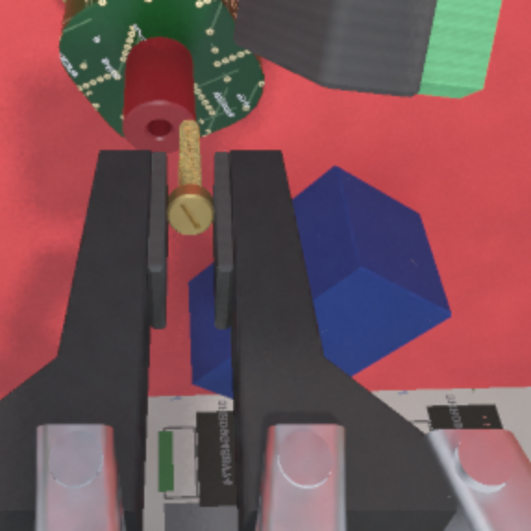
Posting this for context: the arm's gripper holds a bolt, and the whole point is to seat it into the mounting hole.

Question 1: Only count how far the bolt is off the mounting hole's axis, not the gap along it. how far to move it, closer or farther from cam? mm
farther, 3.8 mm

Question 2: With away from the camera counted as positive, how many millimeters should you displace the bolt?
3.8 mm

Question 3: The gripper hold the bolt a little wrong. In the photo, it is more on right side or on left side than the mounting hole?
Right side

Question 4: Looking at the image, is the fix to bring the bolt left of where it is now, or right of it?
The fix is to bring it left.

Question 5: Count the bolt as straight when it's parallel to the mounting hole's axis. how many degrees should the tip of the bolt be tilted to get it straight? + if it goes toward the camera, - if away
+18°

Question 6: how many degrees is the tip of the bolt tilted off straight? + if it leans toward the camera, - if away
-18°
